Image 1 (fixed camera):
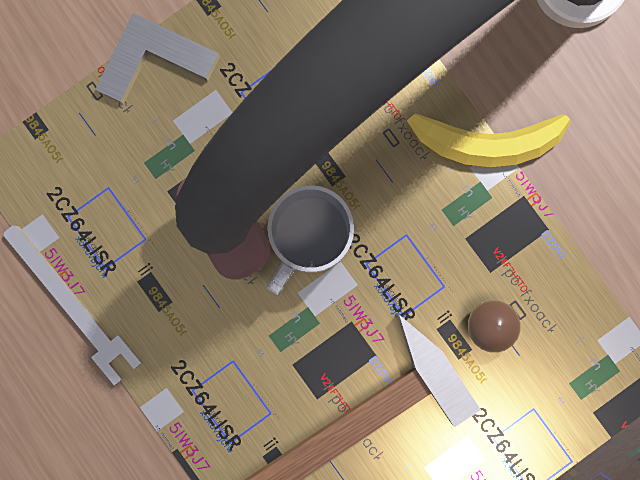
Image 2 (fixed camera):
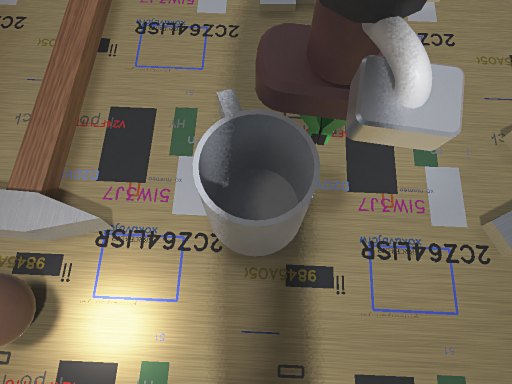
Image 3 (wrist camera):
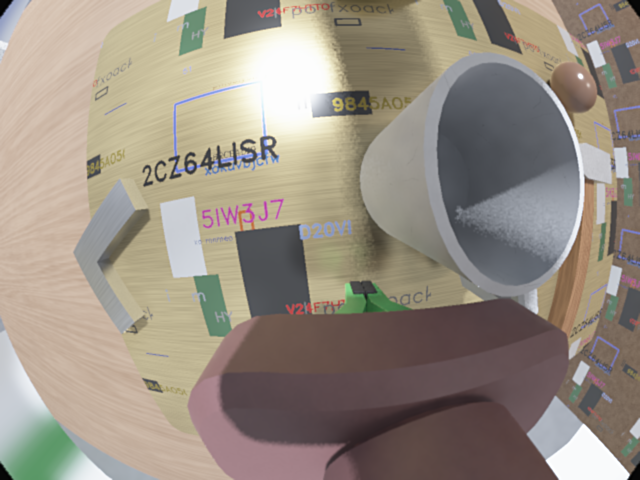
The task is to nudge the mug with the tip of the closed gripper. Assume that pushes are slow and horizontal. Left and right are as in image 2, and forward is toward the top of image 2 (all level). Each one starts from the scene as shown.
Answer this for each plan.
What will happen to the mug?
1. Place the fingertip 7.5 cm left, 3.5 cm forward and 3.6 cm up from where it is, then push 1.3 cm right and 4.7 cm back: It slides along with almost no turn.
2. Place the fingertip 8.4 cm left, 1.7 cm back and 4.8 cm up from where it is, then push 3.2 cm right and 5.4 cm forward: It slides, and turns clockwise by about 20° (seen from above).
